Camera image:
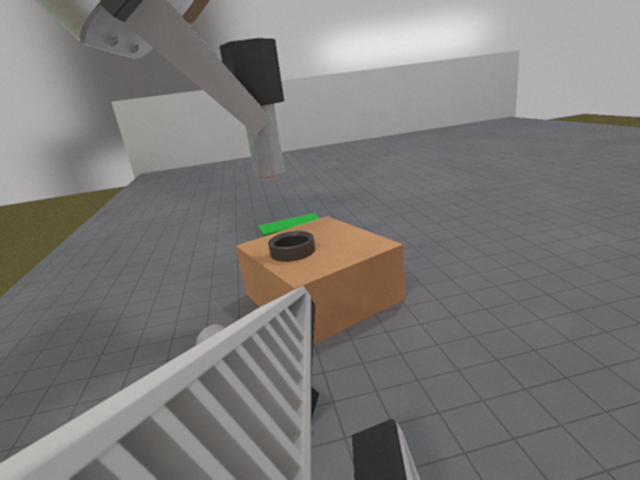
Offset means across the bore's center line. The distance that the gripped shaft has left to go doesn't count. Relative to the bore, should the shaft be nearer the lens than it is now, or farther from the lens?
Nearer

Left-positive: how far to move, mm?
-5.5 mm

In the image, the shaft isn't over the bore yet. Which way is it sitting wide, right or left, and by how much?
Left, 5.5 mm

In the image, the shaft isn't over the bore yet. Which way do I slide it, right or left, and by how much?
Right, 5.5 mm
